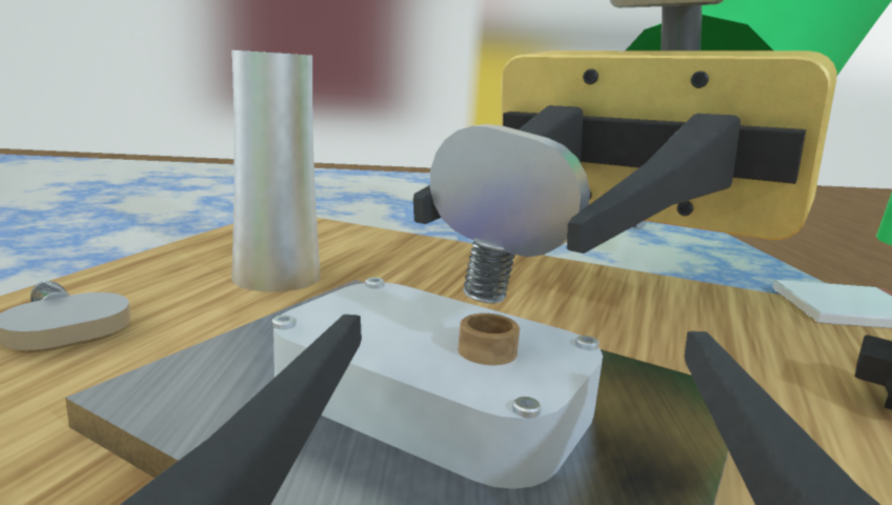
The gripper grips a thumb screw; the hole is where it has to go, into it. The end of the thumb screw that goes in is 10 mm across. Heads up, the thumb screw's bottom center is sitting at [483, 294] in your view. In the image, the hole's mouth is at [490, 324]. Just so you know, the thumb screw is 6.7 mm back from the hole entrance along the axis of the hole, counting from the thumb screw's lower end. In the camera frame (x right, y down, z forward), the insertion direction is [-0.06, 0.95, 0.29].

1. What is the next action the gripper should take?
Swing the thumb screw's upper end 7 degrees left and 3 degrees farther from the camera, pivoting on its bottom. Move the thumb screw 2.0 mm right and 0.9 mm closer to the camera. Then slide it straight in.
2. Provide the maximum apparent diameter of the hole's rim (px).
46
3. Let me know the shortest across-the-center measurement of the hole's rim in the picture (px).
18
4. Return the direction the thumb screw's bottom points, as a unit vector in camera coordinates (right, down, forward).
[-0.17, 0.92, 0.36]
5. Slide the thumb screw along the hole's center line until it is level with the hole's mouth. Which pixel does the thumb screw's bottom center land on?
[481, 321]
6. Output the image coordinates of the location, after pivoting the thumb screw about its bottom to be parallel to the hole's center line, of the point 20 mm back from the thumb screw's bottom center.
[491, 207]
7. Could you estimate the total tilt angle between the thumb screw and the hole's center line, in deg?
7
